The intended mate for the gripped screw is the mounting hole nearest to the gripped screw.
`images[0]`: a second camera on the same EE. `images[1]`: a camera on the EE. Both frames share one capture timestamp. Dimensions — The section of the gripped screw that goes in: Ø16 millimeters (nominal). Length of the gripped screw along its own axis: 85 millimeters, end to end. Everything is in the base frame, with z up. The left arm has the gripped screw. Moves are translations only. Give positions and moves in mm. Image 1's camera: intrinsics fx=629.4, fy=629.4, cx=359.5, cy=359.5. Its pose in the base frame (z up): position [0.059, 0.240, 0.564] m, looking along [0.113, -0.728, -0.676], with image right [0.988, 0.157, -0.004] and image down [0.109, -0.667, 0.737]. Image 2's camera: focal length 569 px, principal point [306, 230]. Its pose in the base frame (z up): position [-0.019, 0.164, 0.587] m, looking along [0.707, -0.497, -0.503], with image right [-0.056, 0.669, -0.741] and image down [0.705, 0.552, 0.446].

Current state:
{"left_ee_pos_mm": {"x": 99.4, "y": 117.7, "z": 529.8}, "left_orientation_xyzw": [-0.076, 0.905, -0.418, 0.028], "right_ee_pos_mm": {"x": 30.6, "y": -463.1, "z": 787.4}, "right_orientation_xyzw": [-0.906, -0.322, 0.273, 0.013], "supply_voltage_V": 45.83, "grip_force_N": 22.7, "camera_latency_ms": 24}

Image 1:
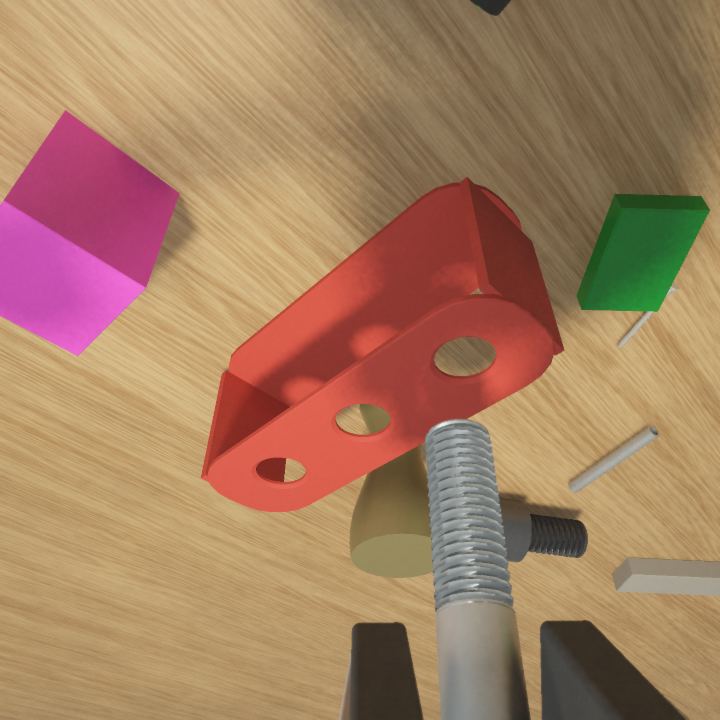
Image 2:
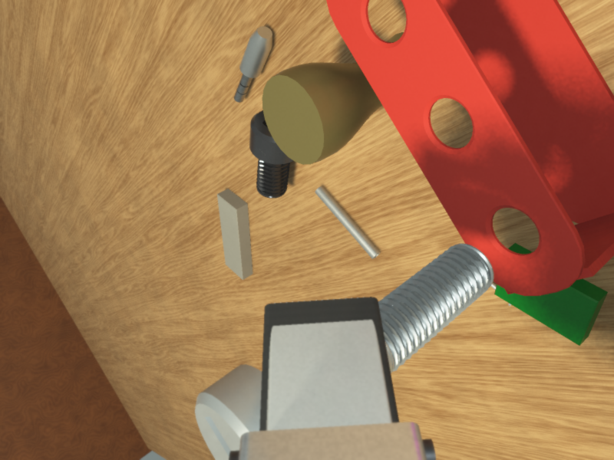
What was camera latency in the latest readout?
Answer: 24 ms
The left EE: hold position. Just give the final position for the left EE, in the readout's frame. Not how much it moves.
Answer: {"x": 99.4, "y": 117.7, "z": 529.8}
